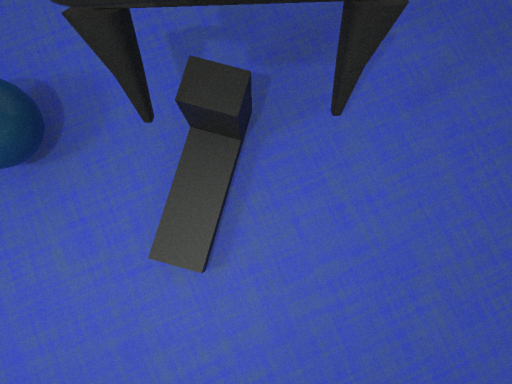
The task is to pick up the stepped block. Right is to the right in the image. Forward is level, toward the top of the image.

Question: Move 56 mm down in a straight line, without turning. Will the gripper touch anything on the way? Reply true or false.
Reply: true
